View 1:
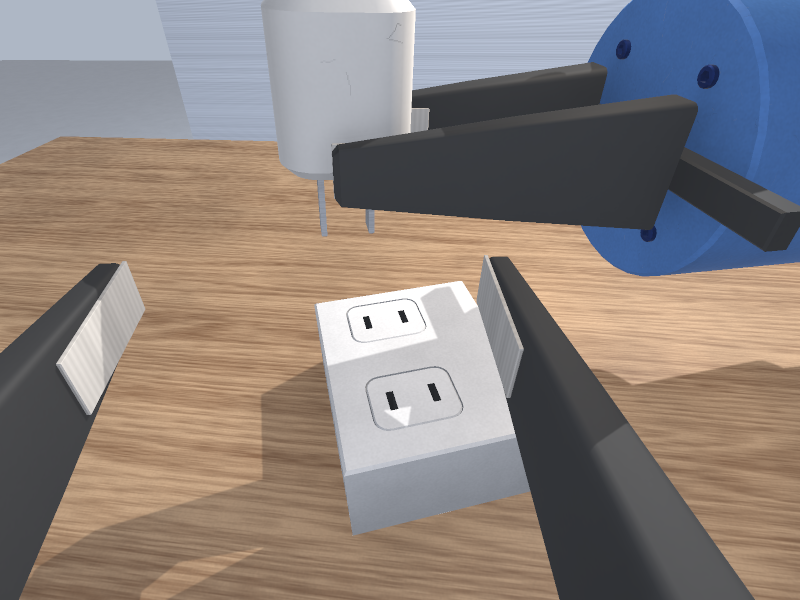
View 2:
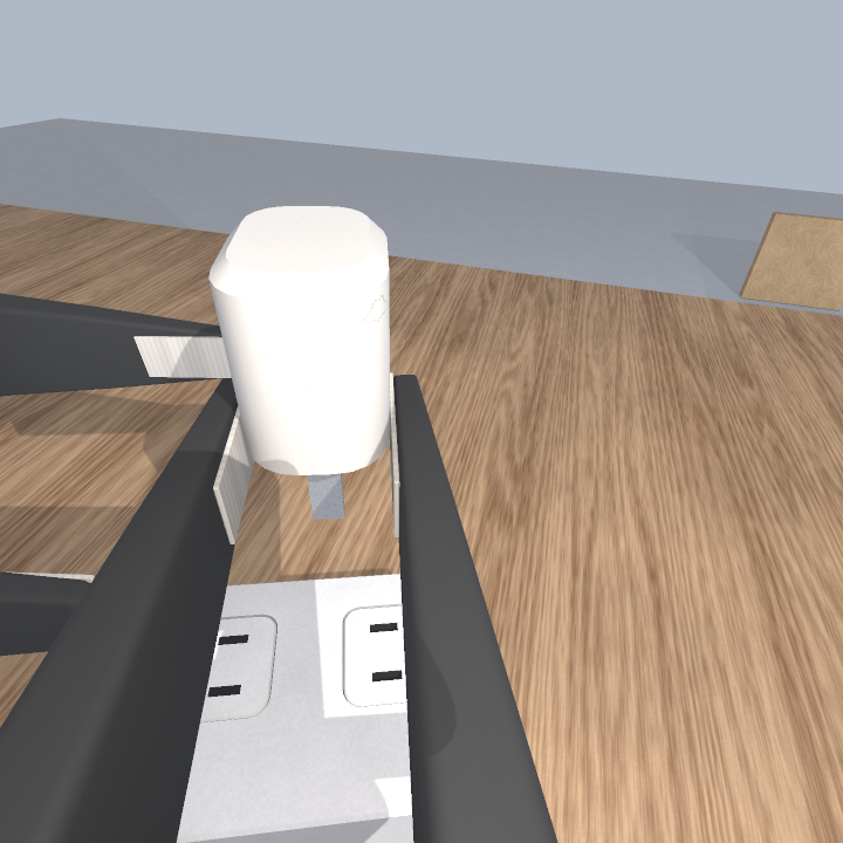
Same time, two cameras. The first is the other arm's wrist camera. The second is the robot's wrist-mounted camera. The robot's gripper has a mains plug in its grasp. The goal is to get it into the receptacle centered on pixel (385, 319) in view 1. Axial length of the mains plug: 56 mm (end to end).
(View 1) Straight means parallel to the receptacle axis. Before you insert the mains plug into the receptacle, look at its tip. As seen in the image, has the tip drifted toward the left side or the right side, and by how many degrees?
The left side, 3 degrees

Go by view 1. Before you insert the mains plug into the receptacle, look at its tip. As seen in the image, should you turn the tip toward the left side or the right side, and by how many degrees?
The right side, 3 degrees

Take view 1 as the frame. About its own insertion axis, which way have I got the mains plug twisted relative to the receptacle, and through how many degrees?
Clockwise, through 2 degrees.

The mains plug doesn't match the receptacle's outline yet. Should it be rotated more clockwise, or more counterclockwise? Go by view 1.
It should be rotated more counterclockwise.

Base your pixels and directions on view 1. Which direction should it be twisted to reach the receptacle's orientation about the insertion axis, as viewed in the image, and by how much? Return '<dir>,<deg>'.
counterclockwise,2

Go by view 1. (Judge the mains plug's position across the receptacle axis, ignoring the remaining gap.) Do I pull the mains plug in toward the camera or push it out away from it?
Push it out away from the camera, 13 mm.

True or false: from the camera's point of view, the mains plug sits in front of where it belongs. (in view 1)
True

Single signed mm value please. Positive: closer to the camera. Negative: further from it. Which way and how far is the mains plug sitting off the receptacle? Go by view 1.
13

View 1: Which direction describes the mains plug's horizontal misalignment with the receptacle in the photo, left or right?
Left
